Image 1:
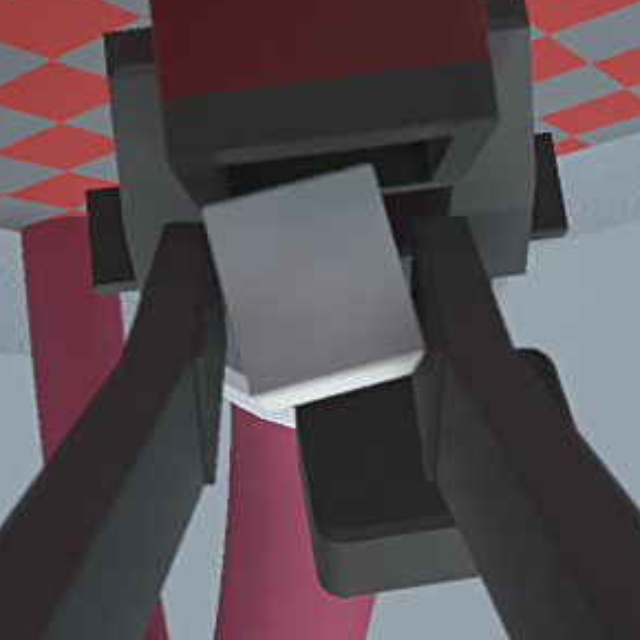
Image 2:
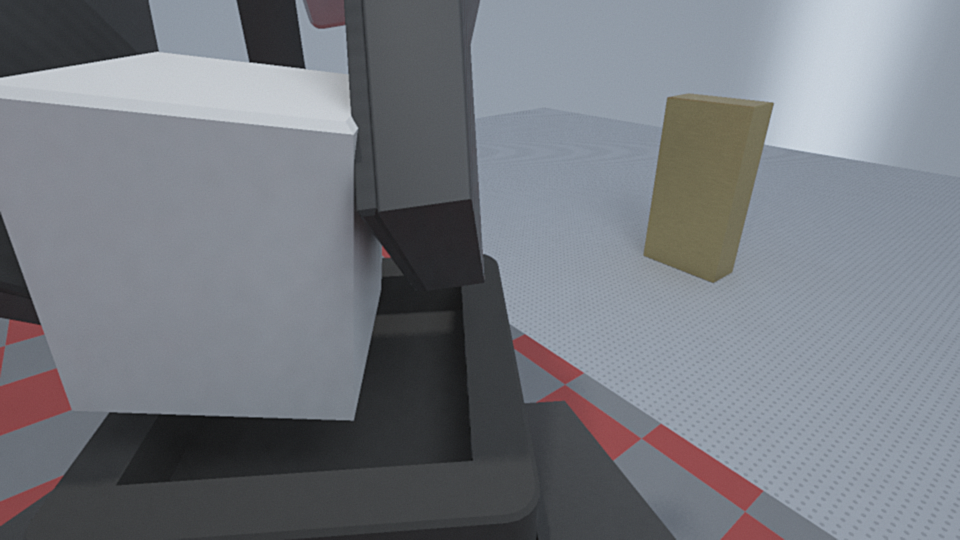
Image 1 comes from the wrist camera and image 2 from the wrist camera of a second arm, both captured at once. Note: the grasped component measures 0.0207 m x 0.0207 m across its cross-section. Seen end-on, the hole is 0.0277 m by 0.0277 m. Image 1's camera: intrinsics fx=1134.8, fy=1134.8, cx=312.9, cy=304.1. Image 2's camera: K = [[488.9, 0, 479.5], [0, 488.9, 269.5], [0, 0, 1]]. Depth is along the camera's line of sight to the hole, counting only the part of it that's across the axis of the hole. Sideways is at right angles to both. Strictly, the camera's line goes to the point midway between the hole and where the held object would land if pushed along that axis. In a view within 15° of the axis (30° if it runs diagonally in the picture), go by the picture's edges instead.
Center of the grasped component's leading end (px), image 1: (289,204)
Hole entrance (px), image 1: (333,174)
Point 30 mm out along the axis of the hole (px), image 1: (363,411)
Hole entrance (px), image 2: (330,353)
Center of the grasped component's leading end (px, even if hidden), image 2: (260,341)
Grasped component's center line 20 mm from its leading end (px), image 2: (238,132)
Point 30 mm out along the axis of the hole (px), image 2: (251,27)
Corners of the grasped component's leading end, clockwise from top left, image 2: (197,283), (375,295), (347,420), (86,411)
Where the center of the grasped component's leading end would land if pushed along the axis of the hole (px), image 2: (268,363)
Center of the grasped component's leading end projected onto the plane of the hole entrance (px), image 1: (286,182)

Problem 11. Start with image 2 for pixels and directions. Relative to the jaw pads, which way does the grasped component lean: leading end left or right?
Left

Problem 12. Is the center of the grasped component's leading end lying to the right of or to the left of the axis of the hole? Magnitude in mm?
Left, 5.9 mm

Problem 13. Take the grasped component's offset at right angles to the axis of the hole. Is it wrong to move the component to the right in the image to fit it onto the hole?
No

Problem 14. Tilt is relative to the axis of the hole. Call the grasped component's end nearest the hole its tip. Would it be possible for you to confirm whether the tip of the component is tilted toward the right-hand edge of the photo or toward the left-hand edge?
It is tilted toward the left-hand edge.

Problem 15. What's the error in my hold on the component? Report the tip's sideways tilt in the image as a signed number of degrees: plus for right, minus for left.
-9°

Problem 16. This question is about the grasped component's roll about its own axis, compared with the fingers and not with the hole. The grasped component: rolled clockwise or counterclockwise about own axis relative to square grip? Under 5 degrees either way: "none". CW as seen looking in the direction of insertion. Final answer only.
none

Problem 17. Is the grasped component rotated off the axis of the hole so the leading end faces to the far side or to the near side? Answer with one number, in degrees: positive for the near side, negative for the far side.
+1

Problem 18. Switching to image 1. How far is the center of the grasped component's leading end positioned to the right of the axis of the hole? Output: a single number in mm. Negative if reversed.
-5.9

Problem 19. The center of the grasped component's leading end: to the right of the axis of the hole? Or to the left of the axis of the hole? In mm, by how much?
Left, 5.9 mm
